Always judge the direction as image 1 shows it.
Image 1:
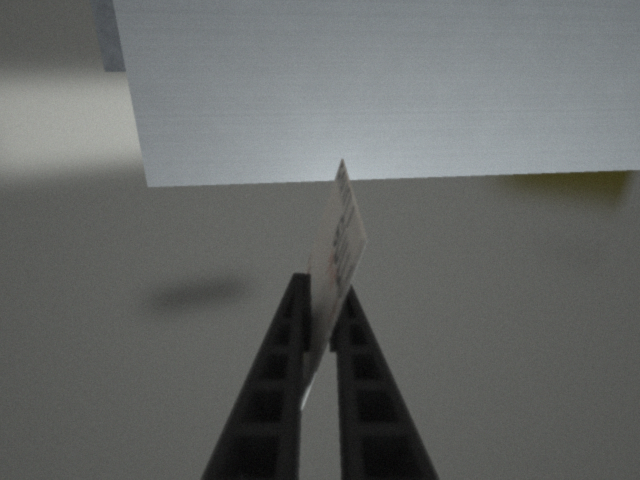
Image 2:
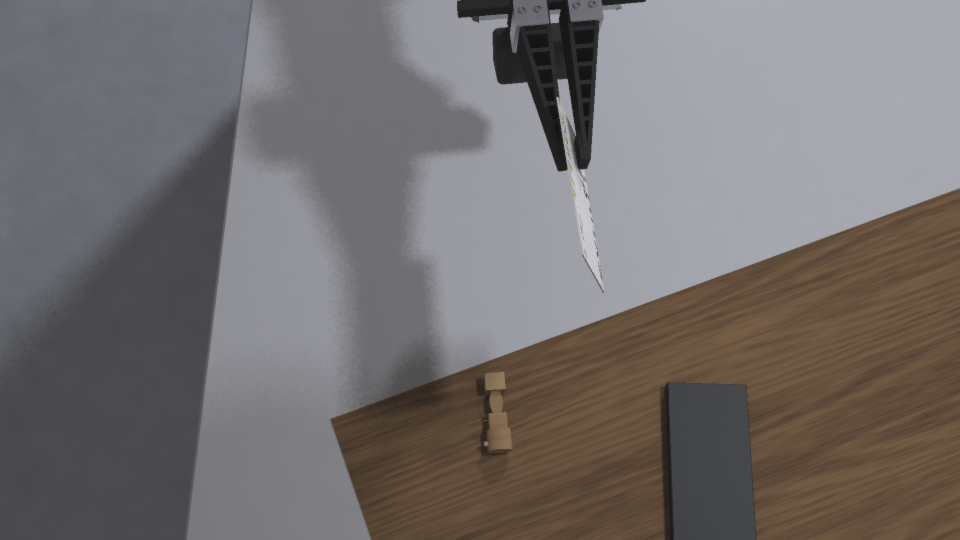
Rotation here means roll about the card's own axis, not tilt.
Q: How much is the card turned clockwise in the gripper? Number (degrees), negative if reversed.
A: 17.2
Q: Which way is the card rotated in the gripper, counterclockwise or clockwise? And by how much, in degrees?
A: 17.2° clockwise
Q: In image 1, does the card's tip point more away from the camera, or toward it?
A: Away
